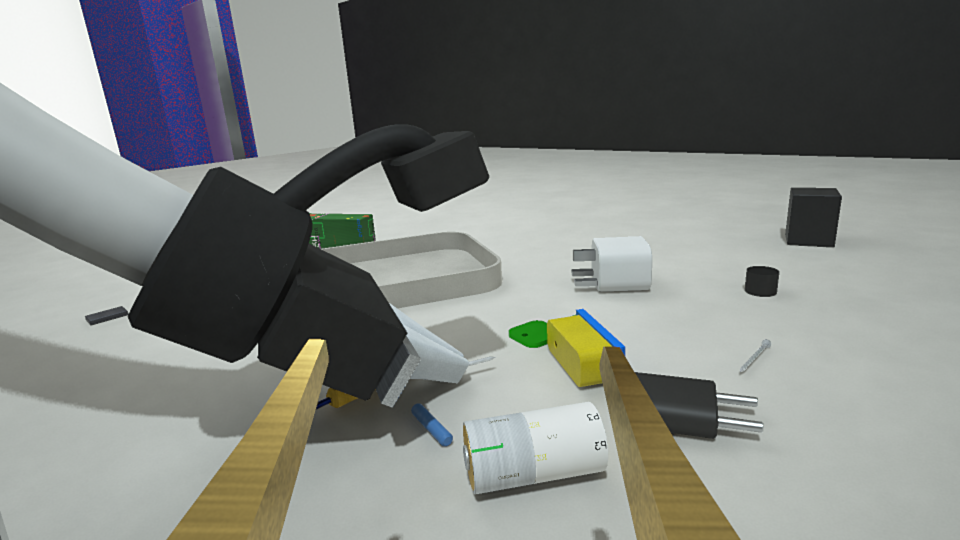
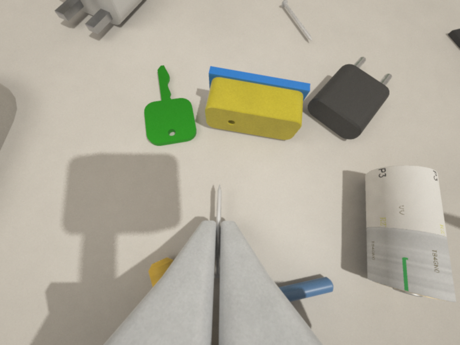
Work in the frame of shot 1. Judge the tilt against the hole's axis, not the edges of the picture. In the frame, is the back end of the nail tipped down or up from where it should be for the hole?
down
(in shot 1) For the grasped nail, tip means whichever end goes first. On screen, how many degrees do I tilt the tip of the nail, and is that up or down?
4.6°, down
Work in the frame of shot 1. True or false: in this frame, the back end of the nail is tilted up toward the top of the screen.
False
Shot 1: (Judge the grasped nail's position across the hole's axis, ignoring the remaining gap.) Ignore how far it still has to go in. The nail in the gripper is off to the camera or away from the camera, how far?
Away from the camera, 1 mm.
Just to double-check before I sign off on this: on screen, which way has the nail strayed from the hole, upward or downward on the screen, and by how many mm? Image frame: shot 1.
Downward, 2 mm
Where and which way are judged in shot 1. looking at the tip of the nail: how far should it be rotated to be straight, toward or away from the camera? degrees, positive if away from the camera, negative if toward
-6.9°
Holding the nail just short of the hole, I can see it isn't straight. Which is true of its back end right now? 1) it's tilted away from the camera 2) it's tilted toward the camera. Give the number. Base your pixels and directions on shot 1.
2
